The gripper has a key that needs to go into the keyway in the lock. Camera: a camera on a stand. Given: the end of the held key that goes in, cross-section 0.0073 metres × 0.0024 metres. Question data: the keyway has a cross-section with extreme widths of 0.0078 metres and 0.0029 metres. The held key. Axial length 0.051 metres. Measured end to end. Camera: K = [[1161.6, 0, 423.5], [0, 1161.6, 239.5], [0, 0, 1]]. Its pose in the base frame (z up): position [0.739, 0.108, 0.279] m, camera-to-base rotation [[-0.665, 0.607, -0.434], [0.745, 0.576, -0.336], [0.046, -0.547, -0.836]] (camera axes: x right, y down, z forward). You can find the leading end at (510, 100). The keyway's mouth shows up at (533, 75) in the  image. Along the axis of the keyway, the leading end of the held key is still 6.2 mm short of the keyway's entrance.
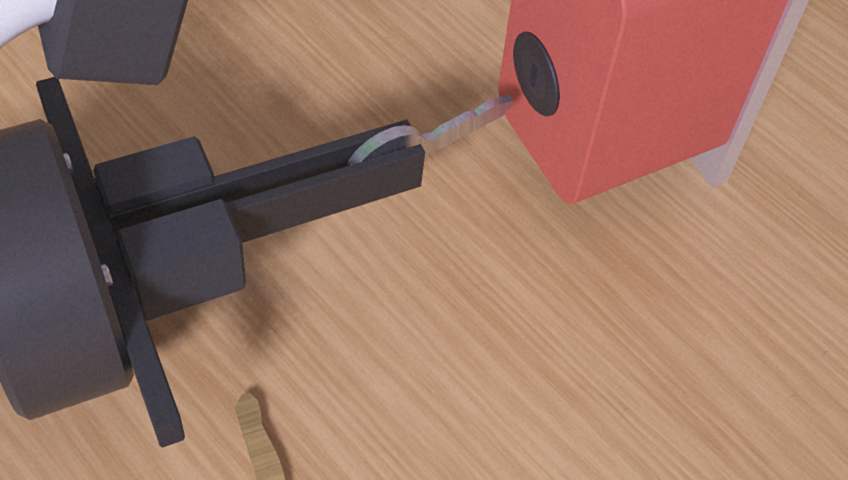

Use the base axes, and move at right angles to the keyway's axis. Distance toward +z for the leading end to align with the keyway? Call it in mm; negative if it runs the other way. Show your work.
Move toward the bottom of the picture ≈ -4.2 mm, along [0.31, 0.76, -0.58]
Move further from the camera ≈ -6.0 mm, along [-0.22, -0.53, -0.82]
z: -4.2 × -0.58 + -6.0 × -0.82 = 7.4 mm
So: 7.4

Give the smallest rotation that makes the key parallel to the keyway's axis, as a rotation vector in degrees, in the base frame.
[-2, -4, -5]

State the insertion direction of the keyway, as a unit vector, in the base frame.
[-0.93, 0.38, 0.00]

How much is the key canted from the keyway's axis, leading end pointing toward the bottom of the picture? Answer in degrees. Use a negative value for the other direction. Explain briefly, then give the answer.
Leading end at (510, 100)
20 mm back along its center line: (447, 132)
If it were straight, that would be at (444, 123)
The difference has a component of 9.2 px toward the bottom of the picture
At about 3.76 px/mm, that's 9.2 / 3.76 = 2.4 mm
Its tail end leans asin(2.4 / 20) = 7° that way, so its leading end points toward the top of the picture
So: -7

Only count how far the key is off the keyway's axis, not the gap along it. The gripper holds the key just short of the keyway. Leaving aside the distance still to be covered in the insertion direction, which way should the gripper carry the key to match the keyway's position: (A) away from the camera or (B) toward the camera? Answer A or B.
B

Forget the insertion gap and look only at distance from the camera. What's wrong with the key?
Too far from the camera.

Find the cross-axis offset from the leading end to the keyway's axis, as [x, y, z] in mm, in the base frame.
[0.0, 0.1, 7.3]

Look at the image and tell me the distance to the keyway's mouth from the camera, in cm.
31.5 cm

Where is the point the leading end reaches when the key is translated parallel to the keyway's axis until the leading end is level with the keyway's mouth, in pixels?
(530, 92)
